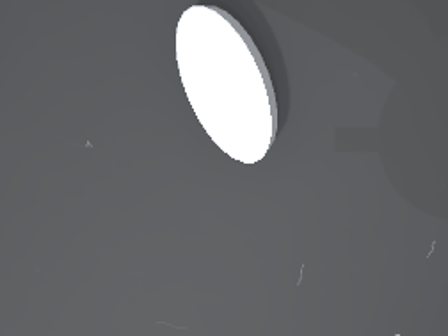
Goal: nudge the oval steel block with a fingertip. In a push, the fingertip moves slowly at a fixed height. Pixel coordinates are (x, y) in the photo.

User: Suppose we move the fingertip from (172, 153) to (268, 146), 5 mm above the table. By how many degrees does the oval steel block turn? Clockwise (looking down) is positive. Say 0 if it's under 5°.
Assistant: -31

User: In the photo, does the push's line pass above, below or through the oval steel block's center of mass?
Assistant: Below it

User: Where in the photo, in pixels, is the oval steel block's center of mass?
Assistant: (229, 86)

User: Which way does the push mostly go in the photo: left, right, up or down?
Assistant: right
